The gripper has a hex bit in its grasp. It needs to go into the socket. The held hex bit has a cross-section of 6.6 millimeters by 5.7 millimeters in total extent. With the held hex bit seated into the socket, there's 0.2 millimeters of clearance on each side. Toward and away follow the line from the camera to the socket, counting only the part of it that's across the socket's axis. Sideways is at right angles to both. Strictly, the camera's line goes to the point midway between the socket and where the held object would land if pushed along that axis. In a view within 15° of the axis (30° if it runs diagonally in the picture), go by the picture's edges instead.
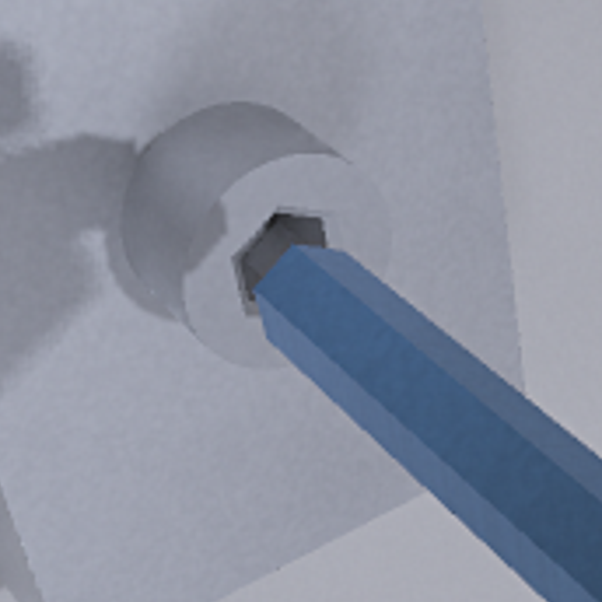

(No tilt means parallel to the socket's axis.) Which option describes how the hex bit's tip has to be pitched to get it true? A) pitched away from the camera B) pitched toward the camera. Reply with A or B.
B
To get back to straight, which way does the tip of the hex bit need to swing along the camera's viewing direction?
Toward the camera
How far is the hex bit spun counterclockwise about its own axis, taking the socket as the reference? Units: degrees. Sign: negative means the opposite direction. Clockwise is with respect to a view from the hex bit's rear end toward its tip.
0
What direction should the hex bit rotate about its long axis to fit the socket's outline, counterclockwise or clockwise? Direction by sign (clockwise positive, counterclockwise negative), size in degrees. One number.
0
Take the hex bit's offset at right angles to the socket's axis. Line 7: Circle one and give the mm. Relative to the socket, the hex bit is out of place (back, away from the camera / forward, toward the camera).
Forward, toward the camera, 7.6 mm
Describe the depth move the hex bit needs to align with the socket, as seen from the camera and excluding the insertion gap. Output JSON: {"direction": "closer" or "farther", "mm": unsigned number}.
{"direction": "farther", "mm": 7.6}
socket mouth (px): (291, 264)
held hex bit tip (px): (302, 291)
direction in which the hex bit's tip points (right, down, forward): [-0.56, -0.47, 0.68]
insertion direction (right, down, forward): [-0.59, -0.50, 0.63]
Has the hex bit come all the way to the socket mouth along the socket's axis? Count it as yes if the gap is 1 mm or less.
no
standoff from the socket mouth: 11.7 mm
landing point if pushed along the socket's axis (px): (206, 209)
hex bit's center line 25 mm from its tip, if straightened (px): (565, 518)
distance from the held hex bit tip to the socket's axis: 7.7 mm
